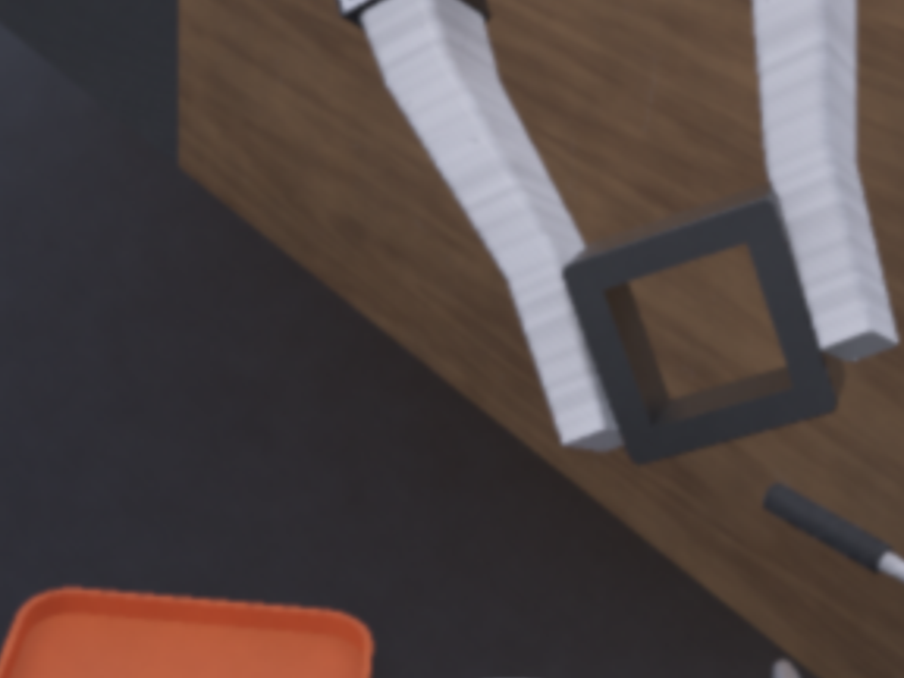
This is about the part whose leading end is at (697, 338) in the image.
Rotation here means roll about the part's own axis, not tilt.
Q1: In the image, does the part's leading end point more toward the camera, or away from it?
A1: toward

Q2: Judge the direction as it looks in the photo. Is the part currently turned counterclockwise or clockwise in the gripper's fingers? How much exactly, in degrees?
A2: 5 deg clockwise

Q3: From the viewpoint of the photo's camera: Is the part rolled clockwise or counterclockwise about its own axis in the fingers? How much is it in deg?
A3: 5 deg clockwise
